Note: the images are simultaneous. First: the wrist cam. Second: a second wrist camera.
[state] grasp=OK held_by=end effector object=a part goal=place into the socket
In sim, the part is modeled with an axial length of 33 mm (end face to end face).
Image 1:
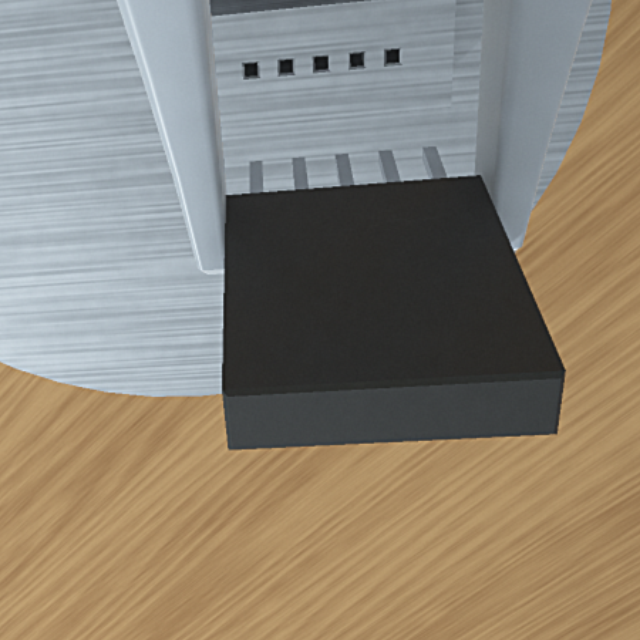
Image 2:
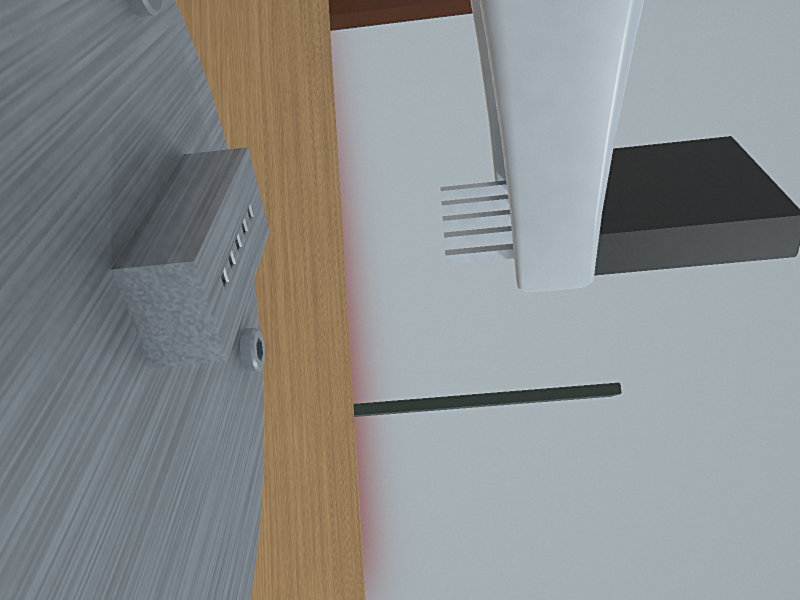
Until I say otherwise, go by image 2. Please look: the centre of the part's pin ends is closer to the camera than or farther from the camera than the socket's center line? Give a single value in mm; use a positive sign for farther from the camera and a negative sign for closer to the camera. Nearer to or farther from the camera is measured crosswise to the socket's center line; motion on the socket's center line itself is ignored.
0
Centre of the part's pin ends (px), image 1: x=341, y=159
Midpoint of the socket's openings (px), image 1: x=321, y=63
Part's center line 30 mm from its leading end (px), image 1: x=384, y=382
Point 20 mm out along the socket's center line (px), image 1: x=337, y=148
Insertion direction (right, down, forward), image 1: [0.06, -0.58, 0.82]
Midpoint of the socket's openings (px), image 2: x=238, y=244
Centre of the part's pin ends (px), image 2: x=443, y=222
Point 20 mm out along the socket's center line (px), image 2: x=421, y=226
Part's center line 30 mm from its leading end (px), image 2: x=733, y=194
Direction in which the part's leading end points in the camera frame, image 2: [-0.99, 0.09, 0.08]
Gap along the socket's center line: 22 mm
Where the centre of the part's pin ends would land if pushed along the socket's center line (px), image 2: x=238, y=243
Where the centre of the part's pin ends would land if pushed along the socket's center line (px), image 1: x=322, y=63
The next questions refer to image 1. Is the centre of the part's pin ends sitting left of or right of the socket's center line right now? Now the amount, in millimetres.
0 mm
